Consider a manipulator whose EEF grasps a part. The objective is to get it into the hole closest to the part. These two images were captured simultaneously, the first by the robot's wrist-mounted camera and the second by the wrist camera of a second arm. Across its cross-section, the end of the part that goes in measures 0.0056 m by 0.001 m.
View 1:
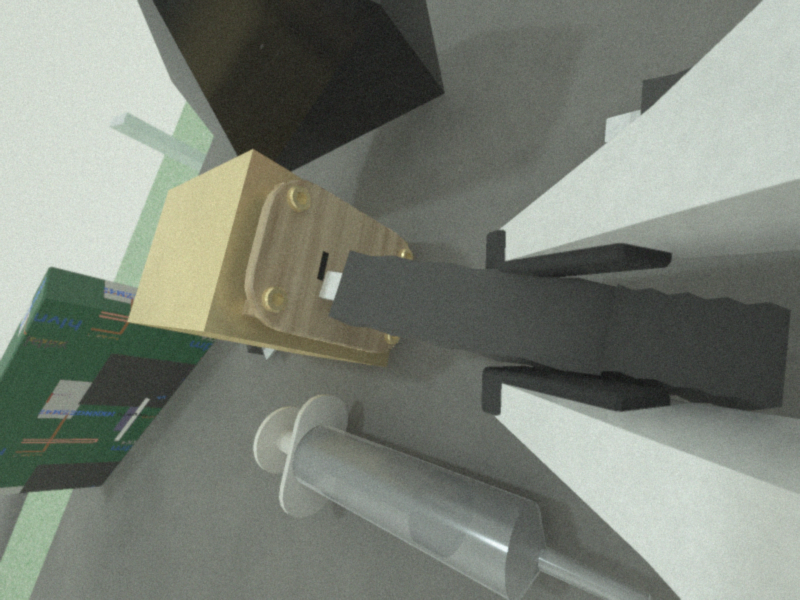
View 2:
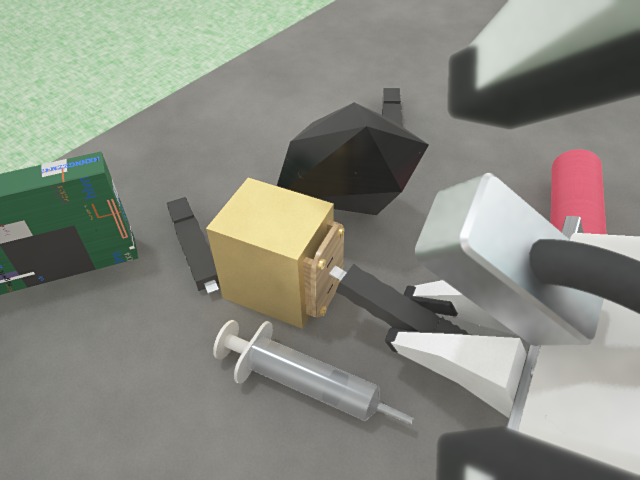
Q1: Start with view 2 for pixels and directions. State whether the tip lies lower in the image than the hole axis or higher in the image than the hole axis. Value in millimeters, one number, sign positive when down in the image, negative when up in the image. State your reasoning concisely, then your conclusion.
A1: Tip at (332, 269), hole at (330, 262)
Gap along the axis ≈ 3.1 mm
Pushed straight in, it lands at (325, 267)
Its miss has a component of 6.6 px down in the image
Scale that way ≈ 2.18 px/mm
Offset = 6.6 / 2.18 = 3.0 mm
Answer: 3.0

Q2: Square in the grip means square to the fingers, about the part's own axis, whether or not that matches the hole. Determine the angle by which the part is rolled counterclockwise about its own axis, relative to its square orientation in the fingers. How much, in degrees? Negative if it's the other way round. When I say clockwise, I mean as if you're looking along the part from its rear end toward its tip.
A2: -14

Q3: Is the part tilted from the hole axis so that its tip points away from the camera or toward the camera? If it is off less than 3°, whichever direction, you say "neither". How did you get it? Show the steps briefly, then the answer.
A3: If it were straight, the part would be seen about 75° from end-on
It's seen about 82° from end-on
Its rear end leans 82 - 75 = 7° away from the camera, so its tip points toward the camera
Answer: toward

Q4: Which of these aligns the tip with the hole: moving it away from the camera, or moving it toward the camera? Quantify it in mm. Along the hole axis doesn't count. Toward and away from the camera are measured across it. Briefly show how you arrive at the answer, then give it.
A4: View 2: tip at (332, 269), hole at (330, 262)
View 1: tip at (324, 284), hole at (323, 266)
Let g be the gap along the axis, d the offset away from view 2's camera, and s the offset downward in view 2
s ≈ 3.0 mm
In view 2 it looks 2.0 mm out along the axis: 0.96 g + 0.27 d = 2.0
In view 1 it looks -0.1 mm out along the axis: 0.63 g + 0.75 d + 0.2 s = -0.1
Solving: g = 3.1 mm, d = -3.5 mm
Answer: away, 3.5 mm

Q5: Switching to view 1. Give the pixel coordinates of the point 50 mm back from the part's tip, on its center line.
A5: (591, 332)

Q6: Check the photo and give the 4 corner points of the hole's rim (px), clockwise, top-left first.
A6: (322, 250), (329, 253), (323, 281), (316, 278)

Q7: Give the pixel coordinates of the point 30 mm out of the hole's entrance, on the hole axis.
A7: (437, 255)

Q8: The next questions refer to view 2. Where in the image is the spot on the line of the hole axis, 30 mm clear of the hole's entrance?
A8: (391, 283)

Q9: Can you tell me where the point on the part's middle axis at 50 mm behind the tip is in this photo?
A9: (428, 329)

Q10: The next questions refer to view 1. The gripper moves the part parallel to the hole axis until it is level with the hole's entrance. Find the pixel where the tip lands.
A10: (315, 284)

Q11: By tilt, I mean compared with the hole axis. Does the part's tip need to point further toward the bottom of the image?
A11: Yes

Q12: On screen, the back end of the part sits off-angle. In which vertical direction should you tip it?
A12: Up
